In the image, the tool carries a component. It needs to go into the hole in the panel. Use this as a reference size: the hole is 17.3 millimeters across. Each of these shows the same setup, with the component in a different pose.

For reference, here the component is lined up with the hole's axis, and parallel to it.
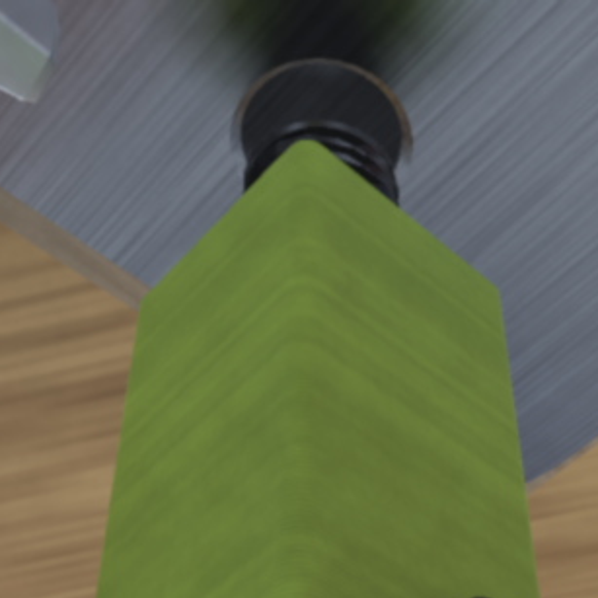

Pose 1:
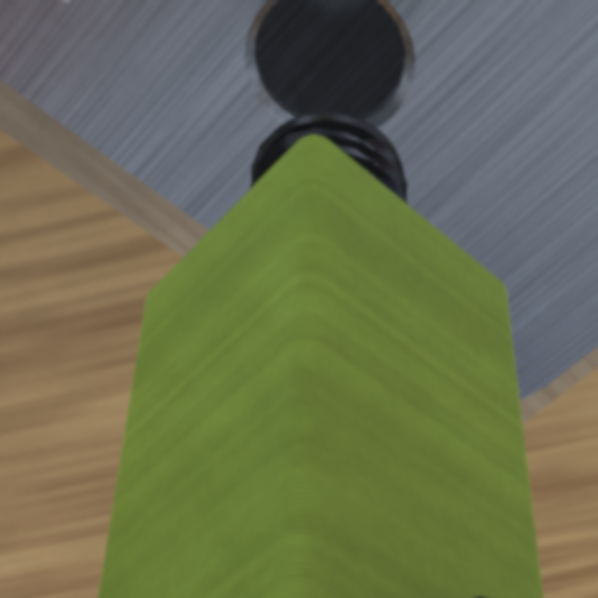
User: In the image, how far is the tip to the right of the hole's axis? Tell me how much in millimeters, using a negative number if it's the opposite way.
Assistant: 0.0

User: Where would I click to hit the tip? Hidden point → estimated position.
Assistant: (329, 178)

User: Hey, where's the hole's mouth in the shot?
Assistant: (330, 62)

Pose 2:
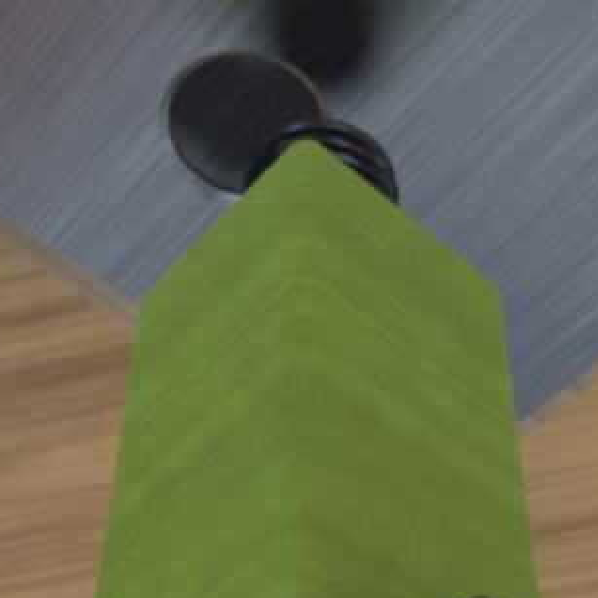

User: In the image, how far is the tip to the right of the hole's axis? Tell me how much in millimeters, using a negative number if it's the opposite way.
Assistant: 8.2

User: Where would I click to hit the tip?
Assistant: (321, 184)

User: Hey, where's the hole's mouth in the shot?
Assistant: (246, 133)

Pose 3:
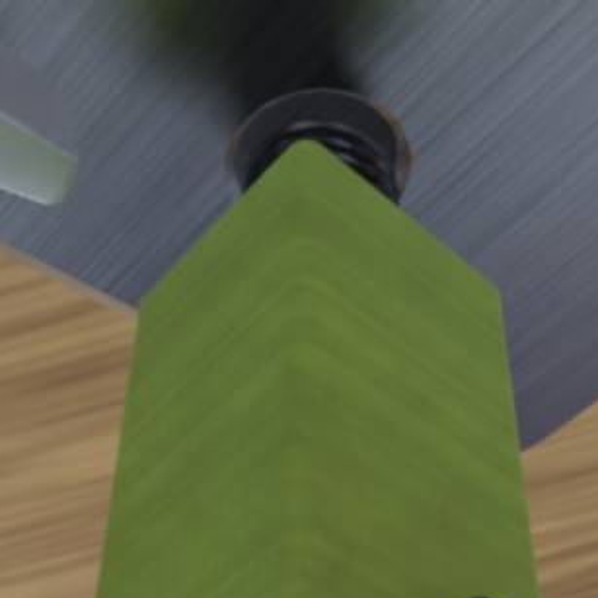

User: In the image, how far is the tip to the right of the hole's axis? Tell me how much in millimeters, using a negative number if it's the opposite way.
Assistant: 0.0

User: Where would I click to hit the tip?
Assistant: (321, 184)

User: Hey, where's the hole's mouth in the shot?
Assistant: (319, 169)

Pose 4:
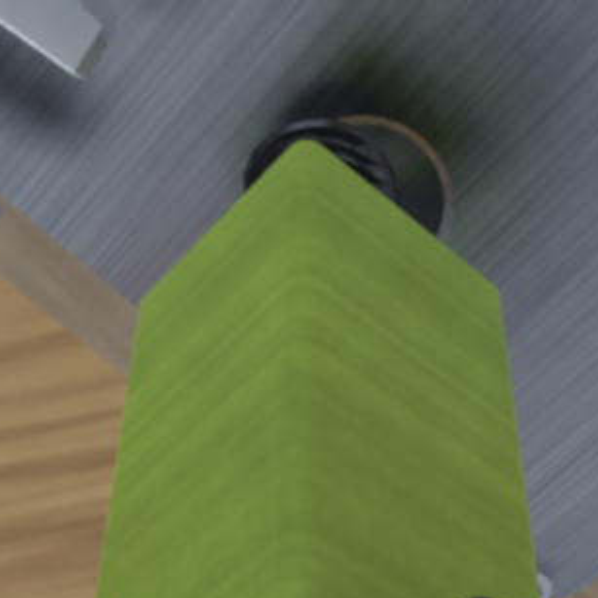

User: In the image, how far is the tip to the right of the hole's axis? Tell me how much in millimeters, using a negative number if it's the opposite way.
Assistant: -5.1

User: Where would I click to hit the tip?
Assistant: (321, 184)

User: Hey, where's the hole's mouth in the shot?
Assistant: (365, 206)
